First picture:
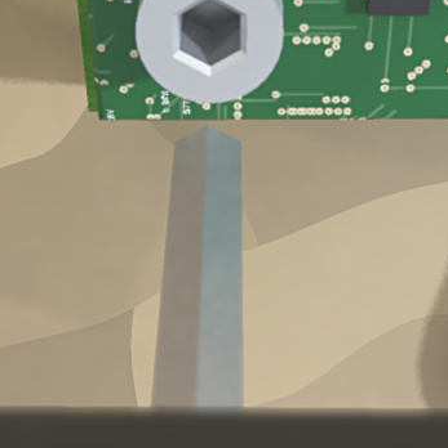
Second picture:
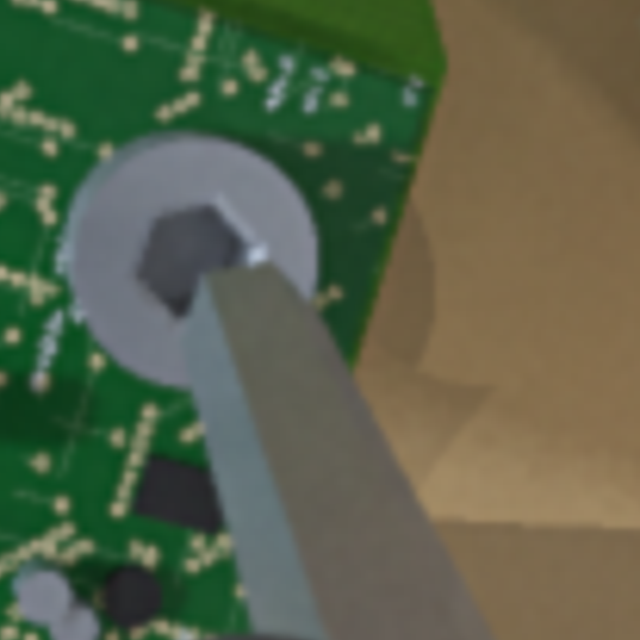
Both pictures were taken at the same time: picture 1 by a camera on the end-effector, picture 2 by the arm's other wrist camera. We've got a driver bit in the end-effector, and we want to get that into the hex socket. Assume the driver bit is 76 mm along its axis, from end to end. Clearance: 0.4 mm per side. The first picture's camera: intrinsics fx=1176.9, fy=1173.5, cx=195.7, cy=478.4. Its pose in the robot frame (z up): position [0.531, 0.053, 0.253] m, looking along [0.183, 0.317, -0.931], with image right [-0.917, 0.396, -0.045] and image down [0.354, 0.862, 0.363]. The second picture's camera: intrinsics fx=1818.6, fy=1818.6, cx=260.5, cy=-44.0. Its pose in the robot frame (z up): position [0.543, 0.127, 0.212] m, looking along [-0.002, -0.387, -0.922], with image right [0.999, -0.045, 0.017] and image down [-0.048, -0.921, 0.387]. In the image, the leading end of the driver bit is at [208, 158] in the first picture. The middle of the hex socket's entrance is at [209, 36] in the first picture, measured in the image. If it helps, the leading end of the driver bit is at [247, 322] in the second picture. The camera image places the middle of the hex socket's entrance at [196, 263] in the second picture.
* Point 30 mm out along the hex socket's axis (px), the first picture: [201, 167]
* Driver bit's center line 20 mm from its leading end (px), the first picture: [204, 248]
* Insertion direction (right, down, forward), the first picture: [0.04, -0.74, 0.67]
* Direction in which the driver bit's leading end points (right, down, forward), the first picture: [0.03, -0.65, 0.76]
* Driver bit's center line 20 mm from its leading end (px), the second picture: [291, 433]
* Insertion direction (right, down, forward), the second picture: [-0.17, 0.04, 0.99]
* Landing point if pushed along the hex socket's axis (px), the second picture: [187, 261]
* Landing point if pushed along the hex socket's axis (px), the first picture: [214, 35]

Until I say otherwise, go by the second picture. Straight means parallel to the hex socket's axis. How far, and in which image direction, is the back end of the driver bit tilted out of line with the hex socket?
3° to the left

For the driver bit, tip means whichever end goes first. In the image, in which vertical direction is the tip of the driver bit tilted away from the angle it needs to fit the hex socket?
Up

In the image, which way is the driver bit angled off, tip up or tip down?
Tip up

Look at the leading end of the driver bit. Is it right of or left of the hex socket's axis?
Left

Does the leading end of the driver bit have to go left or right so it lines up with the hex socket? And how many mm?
1 mm right

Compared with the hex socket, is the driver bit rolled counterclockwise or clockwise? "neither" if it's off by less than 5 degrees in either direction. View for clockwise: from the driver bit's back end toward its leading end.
neither

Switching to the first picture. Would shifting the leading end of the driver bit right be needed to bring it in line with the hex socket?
No

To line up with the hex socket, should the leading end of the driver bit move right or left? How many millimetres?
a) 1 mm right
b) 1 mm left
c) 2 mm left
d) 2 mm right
b
